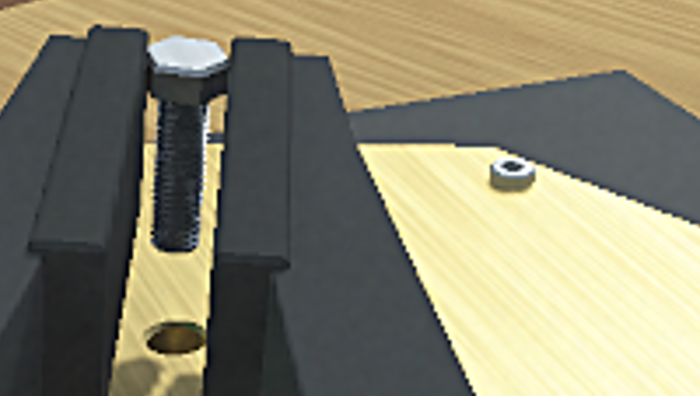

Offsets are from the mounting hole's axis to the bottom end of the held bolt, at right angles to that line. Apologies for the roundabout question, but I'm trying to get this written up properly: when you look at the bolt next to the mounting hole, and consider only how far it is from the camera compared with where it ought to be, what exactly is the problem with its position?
It's too far from the camera
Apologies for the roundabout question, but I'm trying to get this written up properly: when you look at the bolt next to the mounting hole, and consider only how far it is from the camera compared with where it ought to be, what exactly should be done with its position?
Move it closer to the camera
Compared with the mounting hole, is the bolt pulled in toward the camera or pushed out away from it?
Pushed out
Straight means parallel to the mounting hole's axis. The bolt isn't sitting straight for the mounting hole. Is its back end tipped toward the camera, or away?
Toward
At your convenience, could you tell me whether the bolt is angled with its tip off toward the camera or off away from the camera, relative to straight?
Away
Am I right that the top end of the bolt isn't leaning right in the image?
No
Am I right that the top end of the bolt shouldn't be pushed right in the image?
Yes
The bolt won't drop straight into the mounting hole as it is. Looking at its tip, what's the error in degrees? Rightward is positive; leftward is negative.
-4.4°
